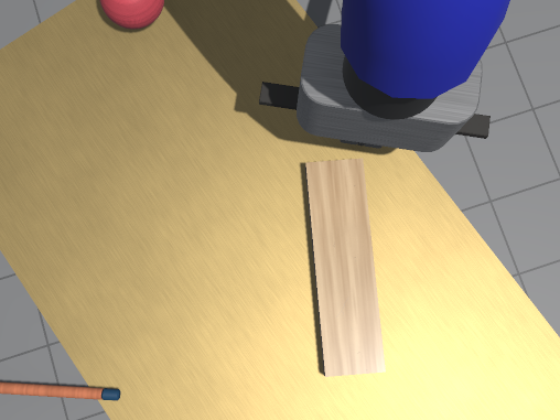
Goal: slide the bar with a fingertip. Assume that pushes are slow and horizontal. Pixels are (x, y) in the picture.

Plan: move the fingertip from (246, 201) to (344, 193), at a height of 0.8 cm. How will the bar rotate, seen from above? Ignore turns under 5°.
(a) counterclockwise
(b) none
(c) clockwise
c
